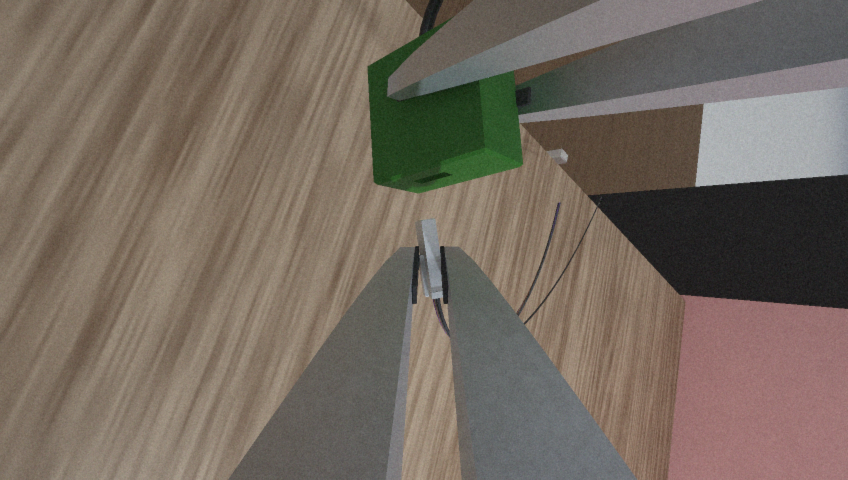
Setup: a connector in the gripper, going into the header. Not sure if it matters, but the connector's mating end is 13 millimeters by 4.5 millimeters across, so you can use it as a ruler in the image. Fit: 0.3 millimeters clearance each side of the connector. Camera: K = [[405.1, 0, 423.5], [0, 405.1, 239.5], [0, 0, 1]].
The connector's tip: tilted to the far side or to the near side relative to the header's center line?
Near side
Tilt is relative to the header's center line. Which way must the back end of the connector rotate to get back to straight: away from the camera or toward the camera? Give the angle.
Toward the camera, 9.1°
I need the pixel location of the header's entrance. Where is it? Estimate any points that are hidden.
[432, 178]
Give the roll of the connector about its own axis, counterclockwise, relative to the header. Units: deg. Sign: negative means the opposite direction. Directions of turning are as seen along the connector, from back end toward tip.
+41.3
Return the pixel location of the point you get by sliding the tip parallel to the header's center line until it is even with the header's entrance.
[421, 175]
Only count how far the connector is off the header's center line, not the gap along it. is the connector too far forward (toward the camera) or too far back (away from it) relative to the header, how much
too far forward, 3.6 mm
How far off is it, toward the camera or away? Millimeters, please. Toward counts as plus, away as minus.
+3.6 mm
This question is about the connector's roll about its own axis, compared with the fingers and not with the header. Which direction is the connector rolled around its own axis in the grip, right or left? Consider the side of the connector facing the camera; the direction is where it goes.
Right
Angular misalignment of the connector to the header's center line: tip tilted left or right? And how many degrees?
4.2 deg left
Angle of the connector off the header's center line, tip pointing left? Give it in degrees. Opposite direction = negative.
+4.2
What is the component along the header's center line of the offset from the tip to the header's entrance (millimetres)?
14.8
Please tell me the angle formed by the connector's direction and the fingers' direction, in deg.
73.9
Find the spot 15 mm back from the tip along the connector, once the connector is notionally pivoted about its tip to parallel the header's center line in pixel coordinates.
[427, 265]
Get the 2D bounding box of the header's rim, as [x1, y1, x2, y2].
[412, 172, 453, 183]
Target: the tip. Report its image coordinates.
[424, 219]
